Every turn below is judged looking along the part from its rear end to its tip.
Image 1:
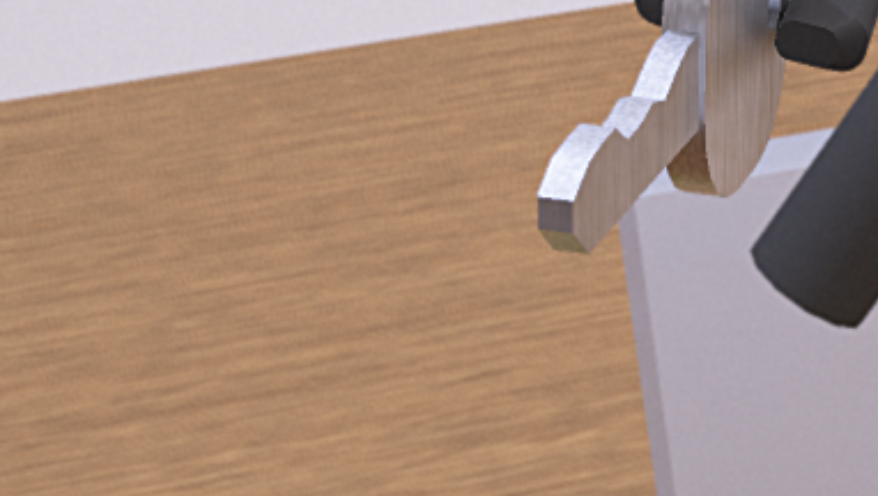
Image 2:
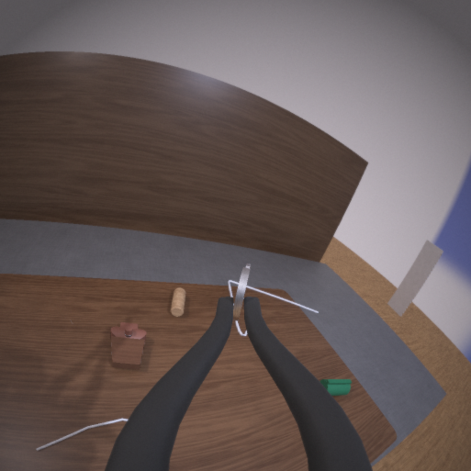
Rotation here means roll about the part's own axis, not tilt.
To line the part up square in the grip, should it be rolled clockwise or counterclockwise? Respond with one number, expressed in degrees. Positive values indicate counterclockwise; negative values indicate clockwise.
11
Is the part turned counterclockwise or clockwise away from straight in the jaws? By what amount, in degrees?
Clockwise, 11°
